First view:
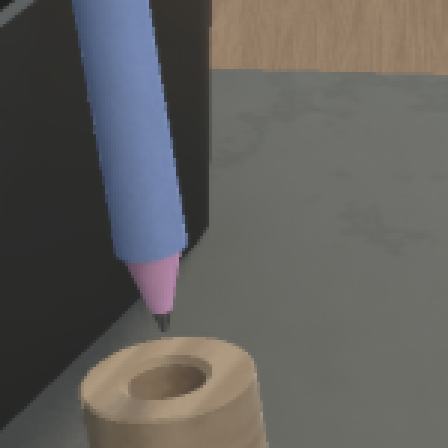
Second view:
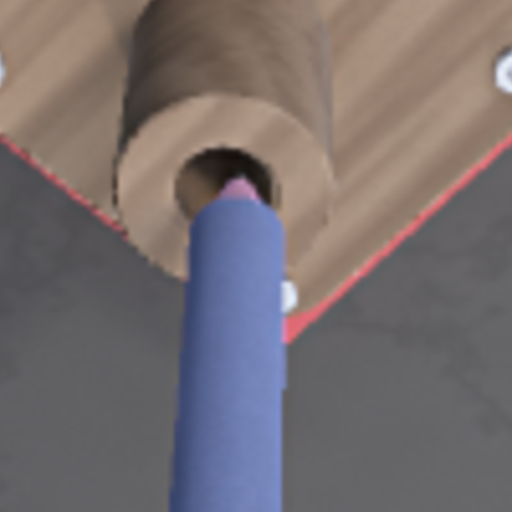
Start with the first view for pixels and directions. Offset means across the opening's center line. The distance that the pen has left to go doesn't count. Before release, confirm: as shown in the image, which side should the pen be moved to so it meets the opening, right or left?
Left
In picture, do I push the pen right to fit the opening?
No
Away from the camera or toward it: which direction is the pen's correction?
Toward the camera.
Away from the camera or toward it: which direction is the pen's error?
Away from the camera.
